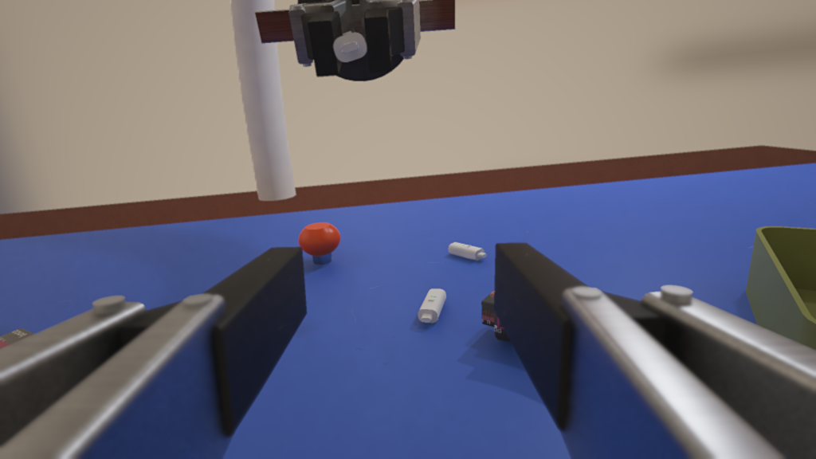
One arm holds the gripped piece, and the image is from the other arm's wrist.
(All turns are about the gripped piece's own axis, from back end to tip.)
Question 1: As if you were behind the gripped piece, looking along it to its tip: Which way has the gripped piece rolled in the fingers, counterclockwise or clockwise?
clockwise
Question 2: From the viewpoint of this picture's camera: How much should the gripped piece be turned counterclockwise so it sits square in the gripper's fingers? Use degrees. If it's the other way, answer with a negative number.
-13
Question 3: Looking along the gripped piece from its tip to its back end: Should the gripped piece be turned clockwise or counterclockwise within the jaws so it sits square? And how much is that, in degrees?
clockwise, 13°
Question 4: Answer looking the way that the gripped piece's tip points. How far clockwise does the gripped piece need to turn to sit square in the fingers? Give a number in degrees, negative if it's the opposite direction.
-13
